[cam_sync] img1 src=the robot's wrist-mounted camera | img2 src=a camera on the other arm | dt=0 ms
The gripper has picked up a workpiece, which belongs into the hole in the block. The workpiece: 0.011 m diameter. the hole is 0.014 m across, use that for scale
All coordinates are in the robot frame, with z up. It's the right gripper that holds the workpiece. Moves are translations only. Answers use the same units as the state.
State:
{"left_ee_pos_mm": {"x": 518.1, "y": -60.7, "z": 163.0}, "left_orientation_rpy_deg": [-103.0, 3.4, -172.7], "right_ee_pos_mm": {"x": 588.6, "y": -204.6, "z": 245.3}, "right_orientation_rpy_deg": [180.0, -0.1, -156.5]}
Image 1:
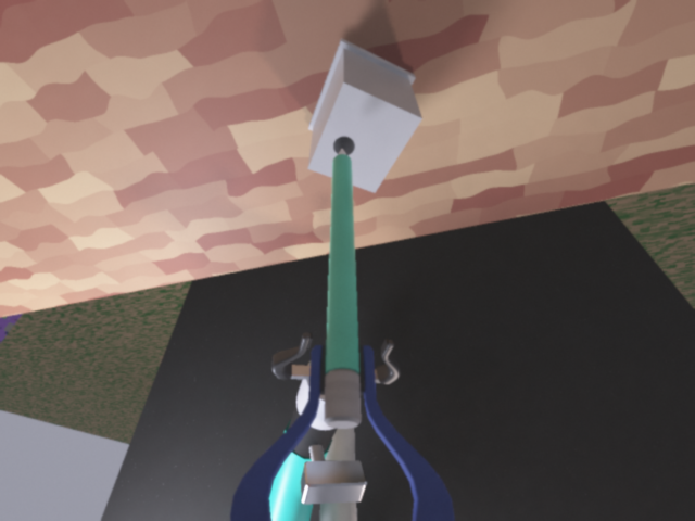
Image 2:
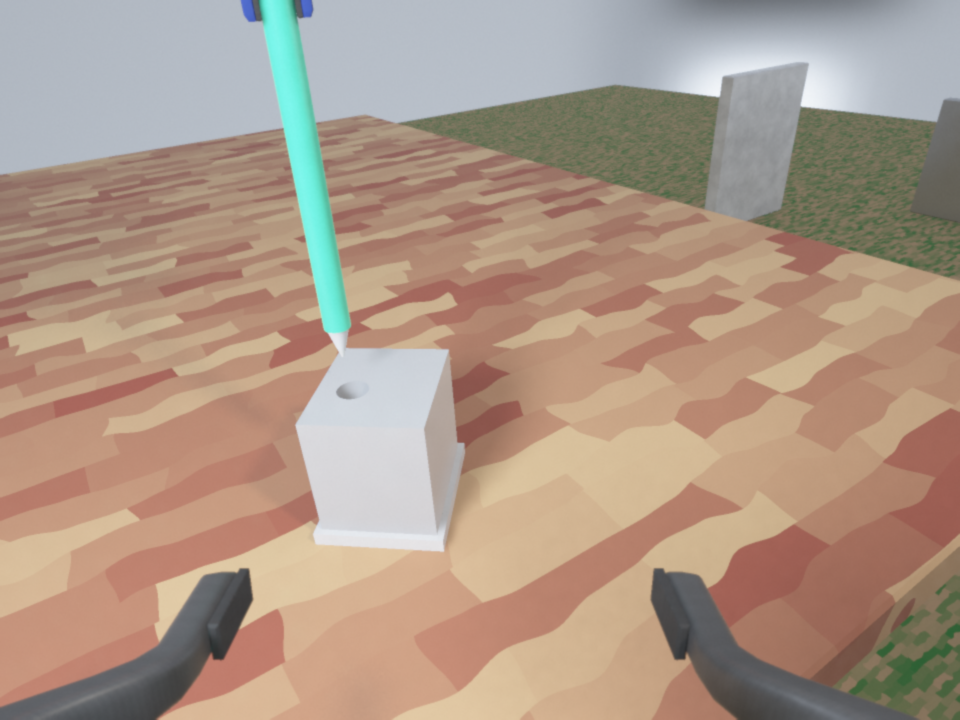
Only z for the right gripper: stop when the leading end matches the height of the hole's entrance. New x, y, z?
{"x": 588.6, "y": -204.6, "z": 231.7}
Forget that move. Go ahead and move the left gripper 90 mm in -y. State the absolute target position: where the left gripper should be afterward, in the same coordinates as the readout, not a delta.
{"x": 518.1, "y": -150.7, "z": 163.0}
